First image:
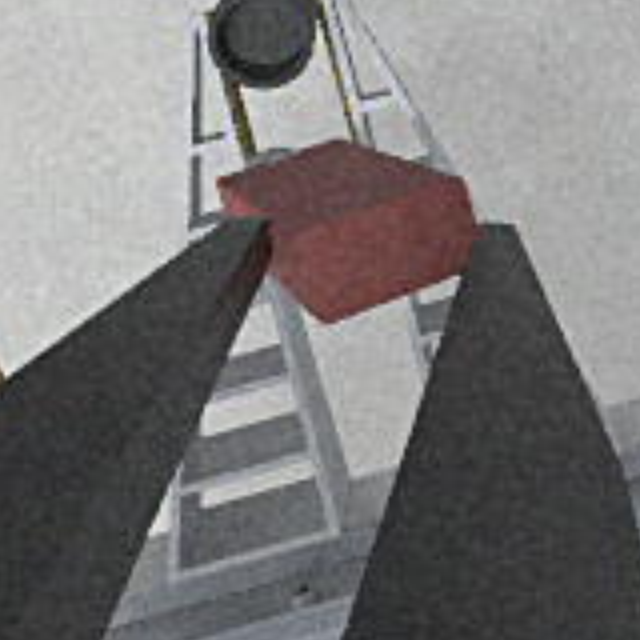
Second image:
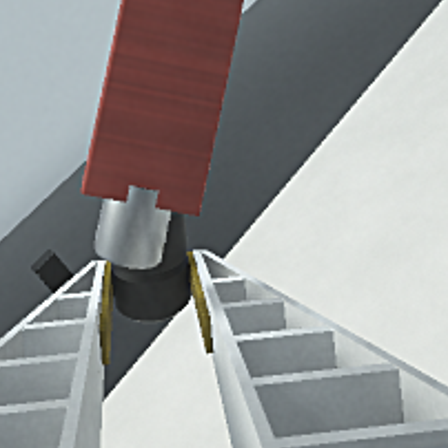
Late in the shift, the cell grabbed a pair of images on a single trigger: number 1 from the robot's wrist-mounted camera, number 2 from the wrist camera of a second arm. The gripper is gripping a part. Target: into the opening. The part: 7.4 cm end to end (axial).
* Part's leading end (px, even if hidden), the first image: (277, 183)
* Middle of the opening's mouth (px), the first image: (260, 39)
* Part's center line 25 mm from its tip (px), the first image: (307, 200)
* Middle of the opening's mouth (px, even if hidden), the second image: (144, 203)
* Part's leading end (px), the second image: (126, 254)
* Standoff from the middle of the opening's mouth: 2.1 mm
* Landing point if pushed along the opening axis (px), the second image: (127, 265)
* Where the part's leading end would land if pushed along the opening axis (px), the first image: (278, 179)

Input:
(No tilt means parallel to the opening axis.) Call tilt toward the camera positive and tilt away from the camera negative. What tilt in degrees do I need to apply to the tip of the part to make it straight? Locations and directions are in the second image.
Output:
-9°

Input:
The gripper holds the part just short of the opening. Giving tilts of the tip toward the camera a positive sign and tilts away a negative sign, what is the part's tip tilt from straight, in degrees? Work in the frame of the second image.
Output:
+9°

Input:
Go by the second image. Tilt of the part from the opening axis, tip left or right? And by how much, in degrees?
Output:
17 degrees left

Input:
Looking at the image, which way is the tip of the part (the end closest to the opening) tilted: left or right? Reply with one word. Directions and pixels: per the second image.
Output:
left

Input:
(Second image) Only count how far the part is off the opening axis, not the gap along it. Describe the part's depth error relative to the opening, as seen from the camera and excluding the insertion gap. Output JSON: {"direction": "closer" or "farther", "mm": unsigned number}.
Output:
{"direction": "closer", "mm": 23.6}

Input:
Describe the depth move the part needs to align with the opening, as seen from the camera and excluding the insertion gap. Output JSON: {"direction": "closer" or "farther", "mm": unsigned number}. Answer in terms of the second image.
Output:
{"direction": "farther", "mm": 23.6}

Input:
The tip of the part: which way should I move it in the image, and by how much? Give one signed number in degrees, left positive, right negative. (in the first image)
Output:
-10°

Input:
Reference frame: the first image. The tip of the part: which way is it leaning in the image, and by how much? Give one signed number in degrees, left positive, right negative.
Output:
10°
